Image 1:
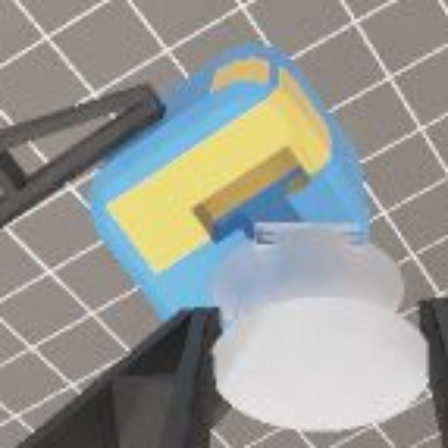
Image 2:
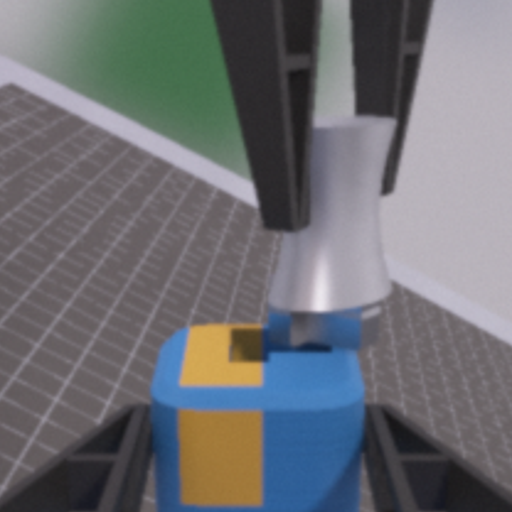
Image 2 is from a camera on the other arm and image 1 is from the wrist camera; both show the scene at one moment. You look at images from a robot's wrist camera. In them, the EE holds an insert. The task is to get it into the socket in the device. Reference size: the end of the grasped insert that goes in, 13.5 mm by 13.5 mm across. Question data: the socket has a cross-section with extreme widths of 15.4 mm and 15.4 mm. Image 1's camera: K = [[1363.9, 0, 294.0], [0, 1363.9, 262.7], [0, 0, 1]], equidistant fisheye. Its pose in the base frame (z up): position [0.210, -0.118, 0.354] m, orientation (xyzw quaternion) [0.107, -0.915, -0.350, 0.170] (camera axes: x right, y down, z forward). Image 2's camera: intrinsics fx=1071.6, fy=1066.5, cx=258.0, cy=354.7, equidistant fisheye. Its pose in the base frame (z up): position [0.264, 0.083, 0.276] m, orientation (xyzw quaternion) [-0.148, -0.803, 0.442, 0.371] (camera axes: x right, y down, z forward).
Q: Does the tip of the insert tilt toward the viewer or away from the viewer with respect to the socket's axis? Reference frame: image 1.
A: Away
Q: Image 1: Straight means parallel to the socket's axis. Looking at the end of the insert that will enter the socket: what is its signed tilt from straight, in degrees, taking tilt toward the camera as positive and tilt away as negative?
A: -2°
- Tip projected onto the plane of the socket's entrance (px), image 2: [330, 344]
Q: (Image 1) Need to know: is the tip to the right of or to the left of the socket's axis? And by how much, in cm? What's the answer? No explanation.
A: Right, 0.45 cm
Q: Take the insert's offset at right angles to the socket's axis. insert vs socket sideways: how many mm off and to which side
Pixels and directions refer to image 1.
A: 4.5 mm, right
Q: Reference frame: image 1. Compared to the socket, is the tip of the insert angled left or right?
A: Left.
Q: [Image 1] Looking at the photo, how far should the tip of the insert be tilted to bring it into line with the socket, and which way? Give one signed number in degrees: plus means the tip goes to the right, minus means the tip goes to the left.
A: 3°
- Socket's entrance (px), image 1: [271, 224]
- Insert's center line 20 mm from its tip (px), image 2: [333, 210]
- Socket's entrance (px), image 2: [280, 344]
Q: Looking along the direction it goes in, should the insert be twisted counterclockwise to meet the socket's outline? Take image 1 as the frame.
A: Yes.
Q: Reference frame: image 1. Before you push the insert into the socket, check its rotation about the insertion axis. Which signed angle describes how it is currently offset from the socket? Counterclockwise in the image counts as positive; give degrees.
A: -36°
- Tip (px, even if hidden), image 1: [304, 270]
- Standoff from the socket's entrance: 0.07 cm
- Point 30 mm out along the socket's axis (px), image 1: [266, 309]
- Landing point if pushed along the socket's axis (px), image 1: [304, 268]
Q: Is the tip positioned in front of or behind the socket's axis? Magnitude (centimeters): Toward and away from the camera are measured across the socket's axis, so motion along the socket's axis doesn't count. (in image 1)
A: Behind, 0.61 cm
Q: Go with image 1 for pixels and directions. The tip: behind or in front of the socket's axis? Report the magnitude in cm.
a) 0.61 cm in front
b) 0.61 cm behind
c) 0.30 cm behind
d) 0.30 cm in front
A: b
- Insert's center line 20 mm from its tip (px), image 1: [314, 323]
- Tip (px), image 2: [330, 340]
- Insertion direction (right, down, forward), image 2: [0.00, 0.94, 0.35]
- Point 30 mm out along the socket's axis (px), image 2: [281, 148]
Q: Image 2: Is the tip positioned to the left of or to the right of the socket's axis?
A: Right
